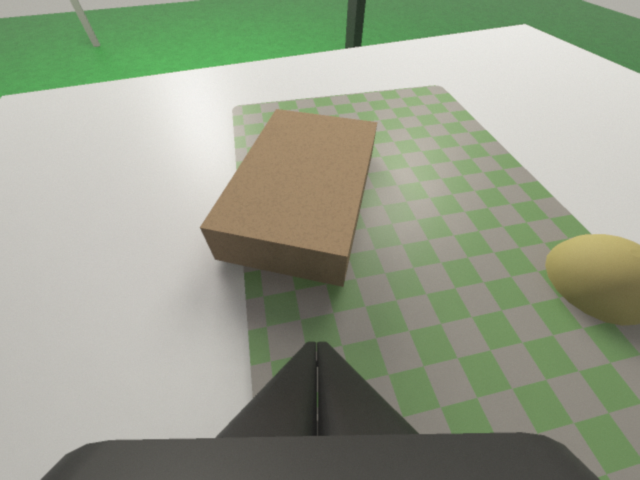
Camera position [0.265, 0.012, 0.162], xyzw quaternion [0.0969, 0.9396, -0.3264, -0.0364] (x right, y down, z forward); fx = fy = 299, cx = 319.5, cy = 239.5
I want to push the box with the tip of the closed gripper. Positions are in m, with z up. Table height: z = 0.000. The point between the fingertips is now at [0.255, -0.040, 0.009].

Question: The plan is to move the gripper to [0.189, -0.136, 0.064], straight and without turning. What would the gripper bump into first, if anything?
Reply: The box

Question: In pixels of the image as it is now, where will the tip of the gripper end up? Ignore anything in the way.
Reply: [393, 130]

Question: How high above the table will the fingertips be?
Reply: 0.064 m
